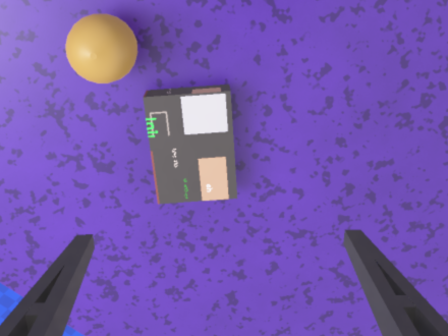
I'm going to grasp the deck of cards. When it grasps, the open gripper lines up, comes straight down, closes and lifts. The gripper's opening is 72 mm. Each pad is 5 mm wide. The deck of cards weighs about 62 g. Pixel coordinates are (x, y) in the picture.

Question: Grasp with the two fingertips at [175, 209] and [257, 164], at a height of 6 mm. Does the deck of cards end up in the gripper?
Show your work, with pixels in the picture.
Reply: Way in: clear.
The fingers overlap it by 10 mm from their tips.
They meet a corner or a slope.
That's too steep for friction to hold.
Answer: No
